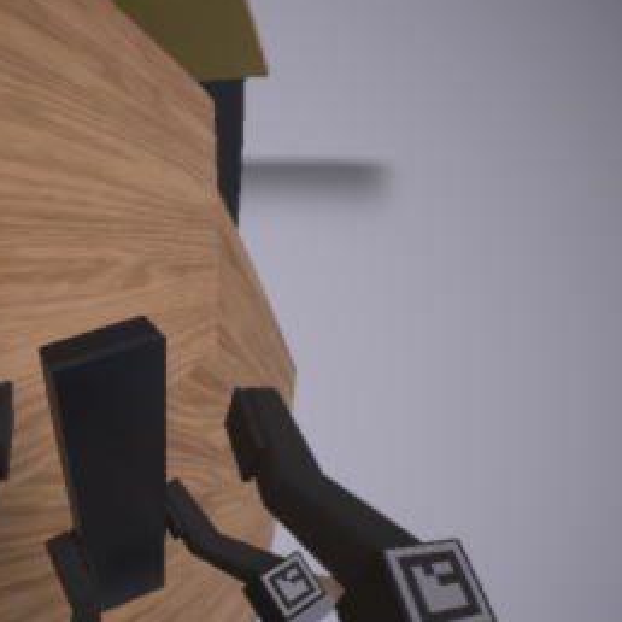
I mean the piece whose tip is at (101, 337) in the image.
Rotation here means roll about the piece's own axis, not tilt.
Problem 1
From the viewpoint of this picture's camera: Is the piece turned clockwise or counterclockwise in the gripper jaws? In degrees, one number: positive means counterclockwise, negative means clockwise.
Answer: -5
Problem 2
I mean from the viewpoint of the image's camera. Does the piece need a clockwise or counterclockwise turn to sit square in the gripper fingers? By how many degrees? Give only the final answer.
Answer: counterclockwise, 5°
